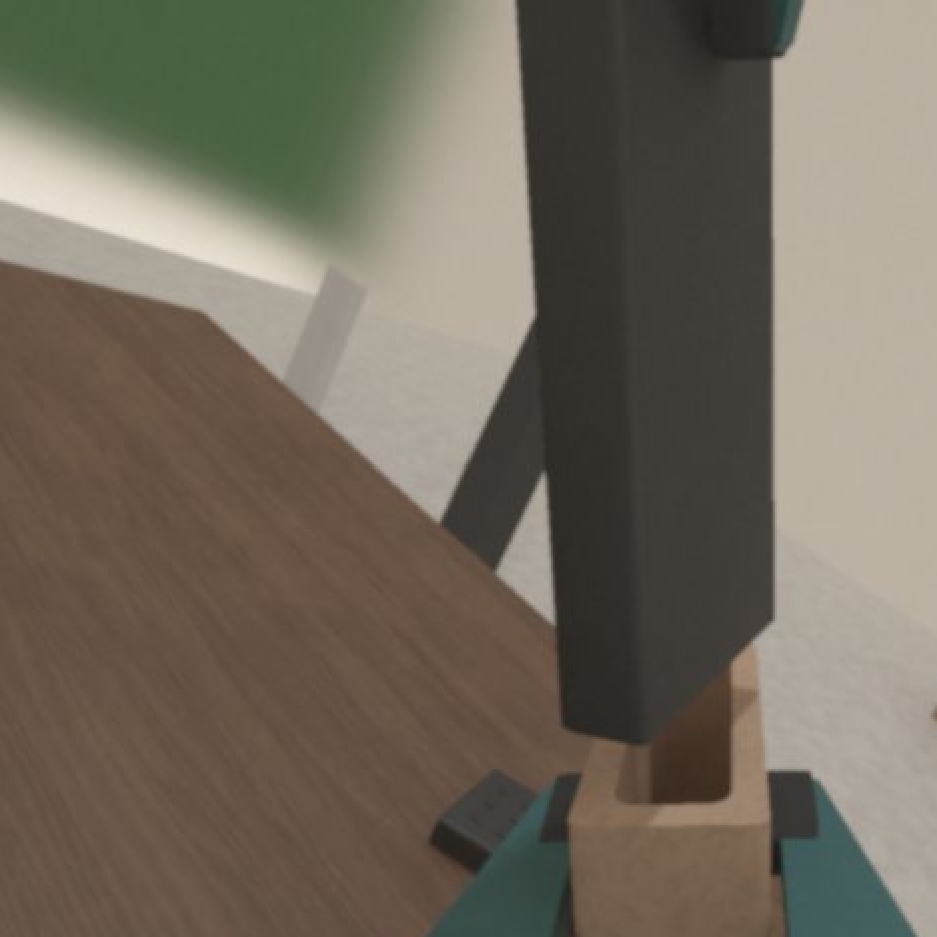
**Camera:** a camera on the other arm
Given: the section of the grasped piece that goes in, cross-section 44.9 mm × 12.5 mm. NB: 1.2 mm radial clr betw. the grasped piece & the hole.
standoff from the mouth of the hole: 10.6 mm
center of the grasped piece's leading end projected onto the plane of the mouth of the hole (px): x=685, y=737
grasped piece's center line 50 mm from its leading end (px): x=673, y=307
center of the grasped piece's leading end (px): x=683, y=669
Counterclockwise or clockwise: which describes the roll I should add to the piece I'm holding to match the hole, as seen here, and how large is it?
Counterclockwise, 23°.
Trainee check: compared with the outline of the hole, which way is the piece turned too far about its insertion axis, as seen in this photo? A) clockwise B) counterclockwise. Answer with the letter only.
A
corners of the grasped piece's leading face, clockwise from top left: x=565, y=731, x=711, y=615, x=770, y=623, x=644, y=747
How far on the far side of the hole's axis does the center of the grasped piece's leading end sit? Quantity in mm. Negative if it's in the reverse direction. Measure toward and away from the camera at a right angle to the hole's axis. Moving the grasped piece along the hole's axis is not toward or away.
-7.3
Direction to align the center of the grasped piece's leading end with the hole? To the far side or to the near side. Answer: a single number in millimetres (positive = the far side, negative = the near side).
7.3
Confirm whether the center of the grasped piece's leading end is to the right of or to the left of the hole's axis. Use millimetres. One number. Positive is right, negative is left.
0.5
